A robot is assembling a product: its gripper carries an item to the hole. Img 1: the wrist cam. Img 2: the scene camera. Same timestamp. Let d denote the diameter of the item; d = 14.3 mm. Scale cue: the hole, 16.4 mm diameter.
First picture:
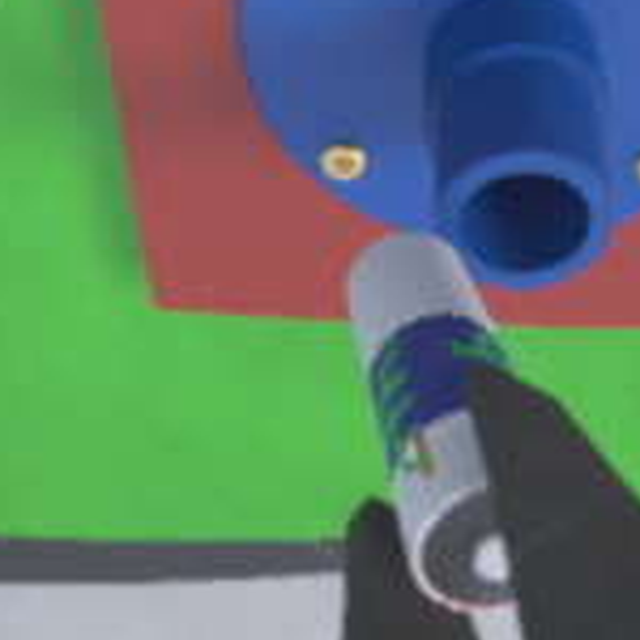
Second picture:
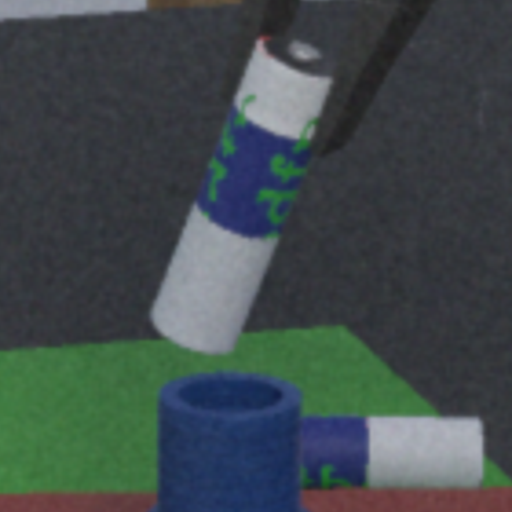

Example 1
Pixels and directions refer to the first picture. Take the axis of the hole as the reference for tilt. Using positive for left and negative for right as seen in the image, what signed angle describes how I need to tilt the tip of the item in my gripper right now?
-12°

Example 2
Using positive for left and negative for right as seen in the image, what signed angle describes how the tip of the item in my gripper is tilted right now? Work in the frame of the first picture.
12°

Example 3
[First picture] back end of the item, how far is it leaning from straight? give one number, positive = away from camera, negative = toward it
-18°

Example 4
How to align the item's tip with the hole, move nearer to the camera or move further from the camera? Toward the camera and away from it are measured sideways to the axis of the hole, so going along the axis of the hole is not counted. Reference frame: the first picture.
Nearer

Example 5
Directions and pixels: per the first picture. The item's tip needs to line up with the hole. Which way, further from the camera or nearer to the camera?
Nearer
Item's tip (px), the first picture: (405, 284)
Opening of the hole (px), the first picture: (524, 224)
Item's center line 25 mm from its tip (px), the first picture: (444, 391)
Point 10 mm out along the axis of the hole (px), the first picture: (528, 282)
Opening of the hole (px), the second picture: (230, 394)
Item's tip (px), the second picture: (192, 330)
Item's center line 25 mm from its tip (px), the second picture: (246, 196)
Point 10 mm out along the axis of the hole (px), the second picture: (230, 332)
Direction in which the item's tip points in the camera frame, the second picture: [-0.32, 0.88, 0.35]
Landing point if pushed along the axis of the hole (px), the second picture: (192, 366)
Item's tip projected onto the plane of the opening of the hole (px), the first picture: (407, 251)
